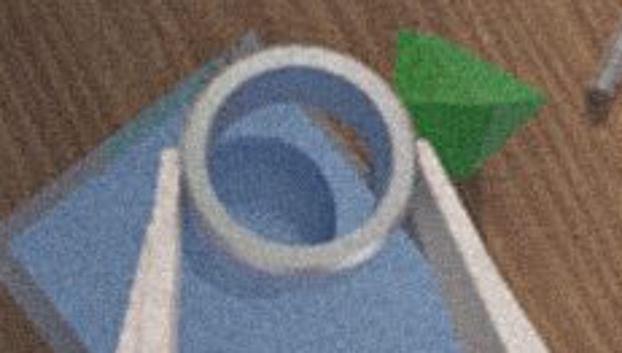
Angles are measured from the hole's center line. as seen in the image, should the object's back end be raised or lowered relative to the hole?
it should be lowered.

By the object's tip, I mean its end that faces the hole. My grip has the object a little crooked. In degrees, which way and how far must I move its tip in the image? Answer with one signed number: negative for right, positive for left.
4.6°

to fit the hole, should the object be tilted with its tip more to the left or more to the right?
left

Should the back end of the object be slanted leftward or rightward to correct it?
It should be slanted rightward.
